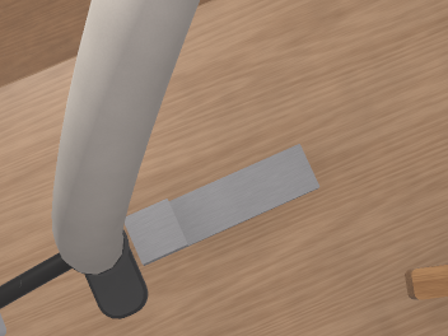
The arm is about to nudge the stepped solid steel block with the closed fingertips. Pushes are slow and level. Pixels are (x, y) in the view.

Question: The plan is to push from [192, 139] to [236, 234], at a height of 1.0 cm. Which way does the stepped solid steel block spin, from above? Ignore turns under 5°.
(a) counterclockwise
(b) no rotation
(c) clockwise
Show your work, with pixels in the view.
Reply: In the view, it goes mostly down.
The center of mass is at [198, 214].
The push's line passes right of the center of mass.
Pushing down, right of the center of mass, turns it clockwise.
Answer: c
